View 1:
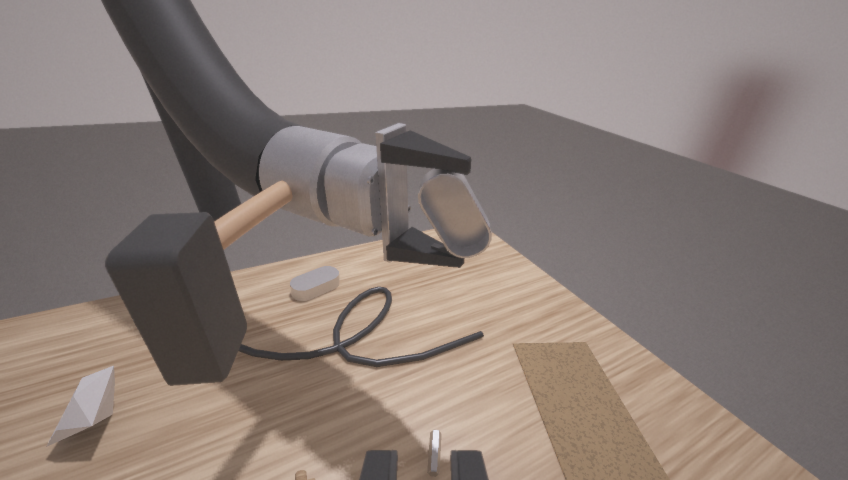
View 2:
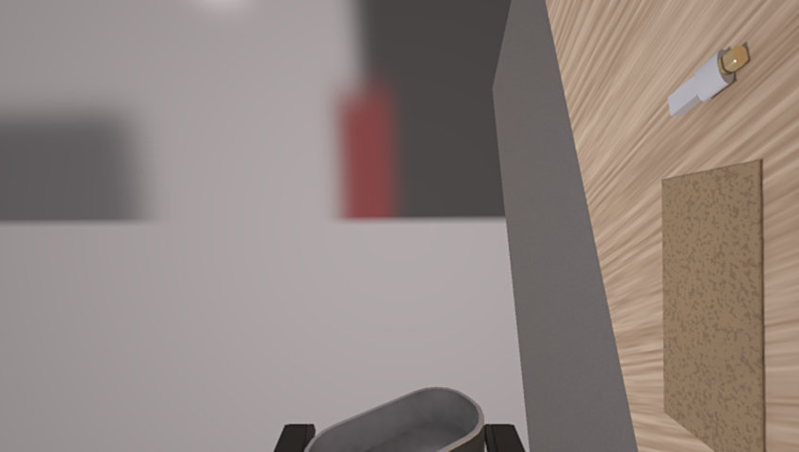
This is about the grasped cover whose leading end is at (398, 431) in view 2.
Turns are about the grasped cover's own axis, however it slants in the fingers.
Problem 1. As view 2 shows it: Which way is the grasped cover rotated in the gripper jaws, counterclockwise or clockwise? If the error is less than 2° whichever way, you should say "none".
Counterclockwise
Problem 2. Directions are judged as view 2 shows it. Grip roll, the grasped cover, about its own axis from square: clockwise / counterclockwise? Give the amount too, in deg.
Counterclockwise, 30°
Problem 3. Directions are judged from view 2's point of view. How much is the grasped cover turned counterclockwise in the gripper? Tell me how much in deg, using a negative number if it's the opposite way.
30
